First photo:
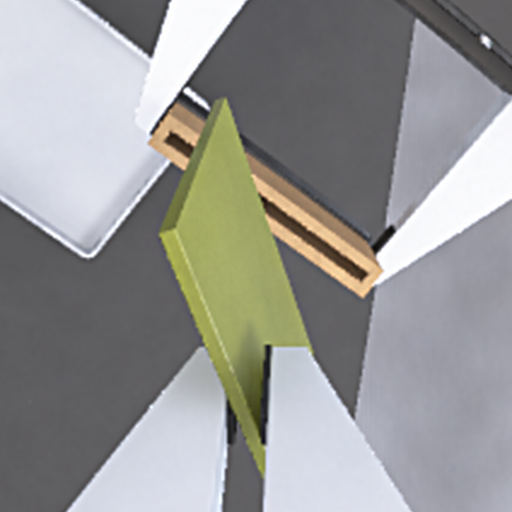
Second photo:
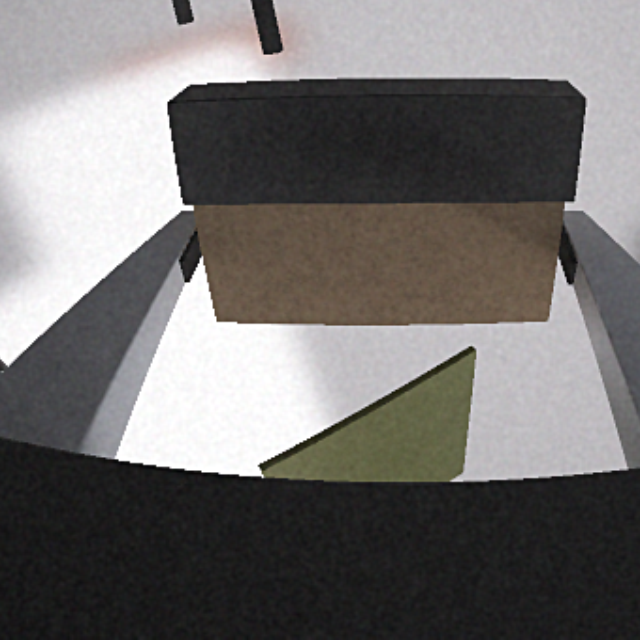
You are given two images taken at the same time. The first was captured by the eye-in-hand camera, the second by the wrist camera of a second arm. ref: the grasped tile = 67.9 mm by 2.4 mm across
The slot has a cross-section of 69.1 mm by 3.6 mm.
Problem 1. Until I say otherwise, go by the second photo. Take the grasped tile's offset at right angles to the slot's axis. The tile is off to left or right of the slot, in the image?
Left
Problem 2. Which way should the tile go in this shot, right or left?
It should go right.
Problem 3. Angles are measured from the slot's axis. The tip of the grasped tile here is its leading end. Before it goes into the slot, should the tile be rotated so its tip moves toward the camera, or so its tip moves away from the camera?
It should be rotated so its tip moves away from the camera.
